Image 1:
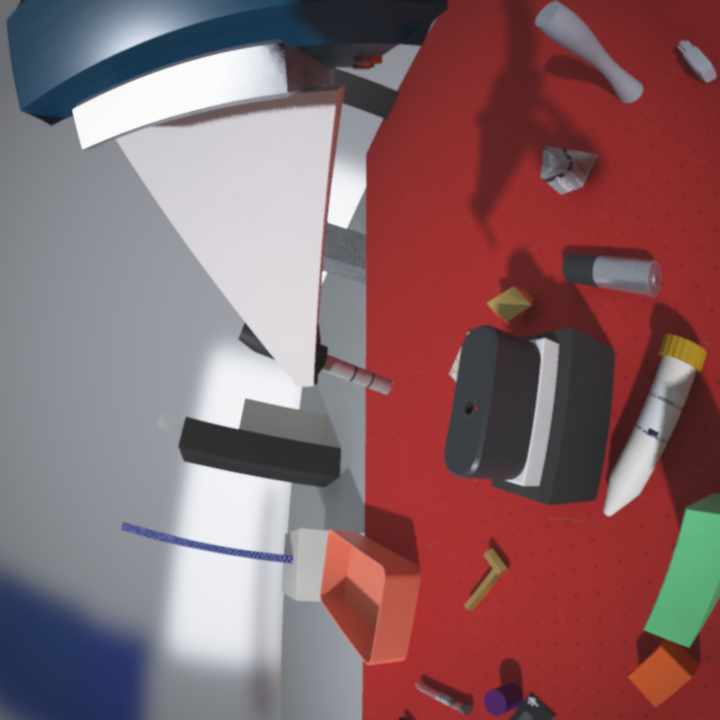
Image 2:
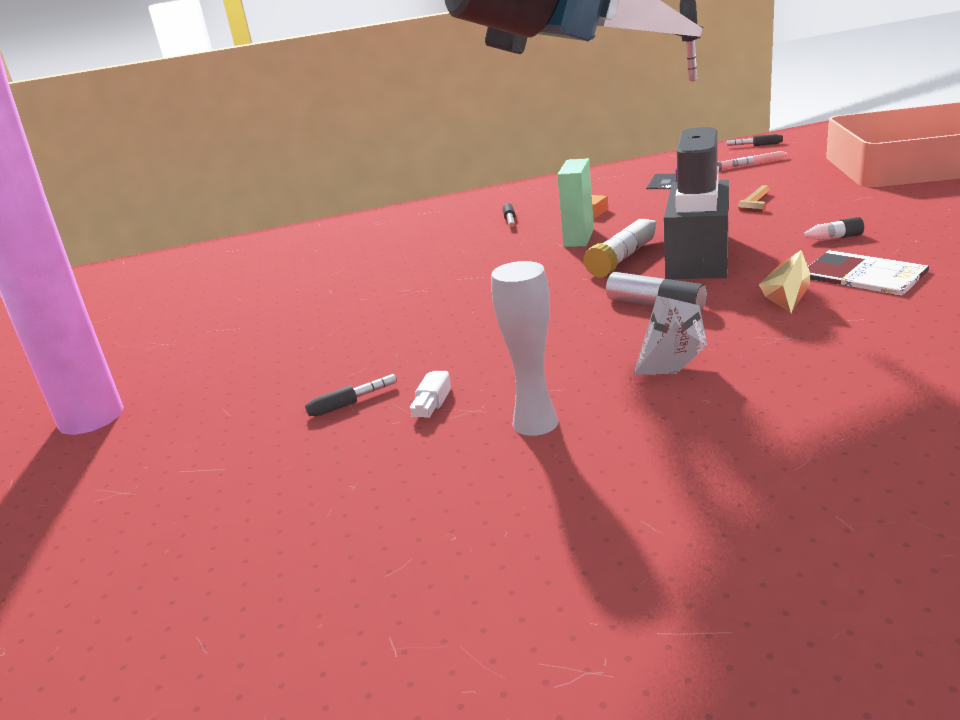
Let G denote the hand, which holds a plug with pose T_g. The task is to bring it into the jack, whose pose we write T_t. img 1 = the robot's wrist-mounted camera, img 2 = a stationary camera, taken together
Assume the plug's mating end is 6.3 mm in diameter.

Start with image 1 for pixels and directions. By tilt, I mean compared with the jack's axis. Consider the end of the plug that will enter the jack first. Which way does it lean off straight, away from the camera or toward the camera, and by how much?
Away from the camera, 3°

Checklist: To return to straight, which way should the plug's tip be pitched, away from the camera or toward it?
The tip should be pitched 3° toward the camera.

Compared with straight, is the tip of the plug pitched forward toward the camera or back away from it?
The tip is pitched back away from the camera.

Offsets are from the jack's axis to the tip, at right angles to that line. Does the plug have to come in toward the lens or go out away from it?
out

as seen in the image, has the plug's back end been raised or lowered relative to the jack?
it's been raised.

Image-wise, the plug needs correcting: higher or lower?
Lower

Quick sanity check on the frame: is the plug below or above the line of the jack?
Above
